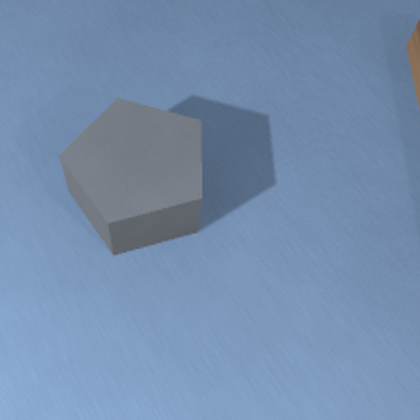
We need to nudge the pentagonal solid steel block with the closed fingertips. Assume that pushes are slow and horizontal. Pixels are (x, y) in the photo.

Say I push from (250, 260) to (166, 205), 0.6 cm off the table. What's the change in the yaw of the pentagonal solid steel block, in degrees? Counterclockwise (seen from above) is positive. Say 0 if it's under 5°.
0
